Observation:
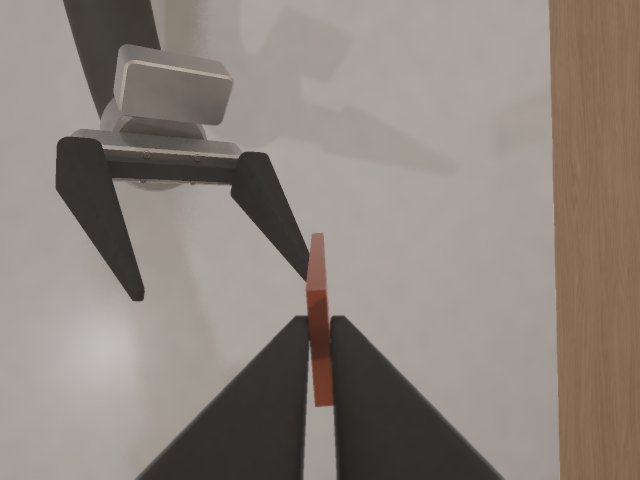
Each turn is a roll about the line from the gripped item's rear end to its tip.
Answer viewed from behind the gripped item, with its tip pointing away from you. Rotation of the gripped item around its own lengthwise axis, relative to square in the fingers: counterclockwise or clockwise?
counterclockwise
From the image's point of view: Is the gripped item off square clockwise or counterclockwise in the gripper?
counterclockwise
